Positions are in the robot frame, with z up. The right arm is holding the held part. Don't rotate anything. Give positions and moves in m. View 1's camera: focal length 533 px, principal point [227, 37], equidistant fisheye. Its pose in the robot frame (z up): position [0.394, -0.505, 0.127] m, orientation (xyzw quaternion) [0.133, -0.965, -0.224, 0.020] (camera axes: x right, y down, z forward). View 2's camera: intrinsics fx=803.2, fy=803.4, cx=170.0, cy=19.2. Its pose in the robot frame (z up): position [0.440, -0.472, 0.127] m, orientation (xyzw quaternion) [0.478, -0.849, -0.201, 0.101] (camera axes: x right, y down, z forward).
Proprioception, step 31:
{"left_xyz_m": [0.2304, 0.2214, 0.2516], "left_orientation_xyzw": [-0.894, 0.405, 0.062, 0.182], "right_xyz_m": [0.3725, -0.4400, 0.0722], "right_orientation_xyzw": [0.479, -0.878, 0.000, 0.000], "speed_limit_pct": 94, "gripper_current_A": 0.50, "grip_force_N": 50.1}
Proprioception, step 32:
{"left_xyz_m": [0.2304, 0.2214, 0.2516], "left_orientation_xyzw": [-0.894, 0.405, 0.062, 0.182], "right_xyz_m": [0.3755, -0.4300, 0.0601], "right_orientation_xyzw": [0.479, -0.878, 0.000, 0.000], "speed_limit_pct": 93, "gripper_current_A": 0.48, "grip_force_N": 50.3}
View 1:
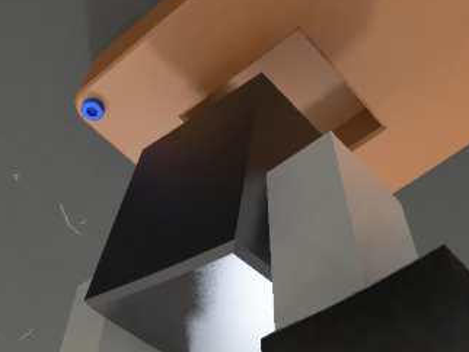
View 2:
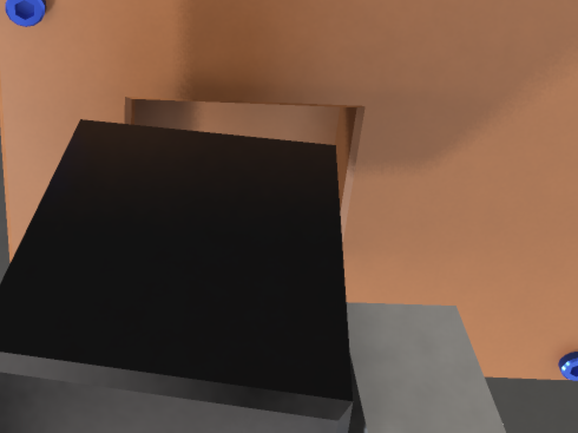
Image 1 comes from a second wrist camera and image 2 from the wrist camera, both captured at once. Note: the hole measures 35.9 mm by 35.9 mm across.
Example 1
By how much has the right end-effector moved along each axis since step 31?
[0.0030, 0.0100, -0.0121]

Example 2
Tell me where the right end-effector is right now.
[0.3755, -0.4300, 0.0601]

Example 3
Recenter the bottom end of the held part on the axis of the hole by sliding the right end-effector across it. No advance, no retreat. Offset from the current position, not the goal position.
[-0.0082, -0.0023, 0.0000]

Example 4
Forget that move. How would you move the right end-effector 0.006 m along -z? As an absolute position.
[0.3755, -0.4300, 0.0541]
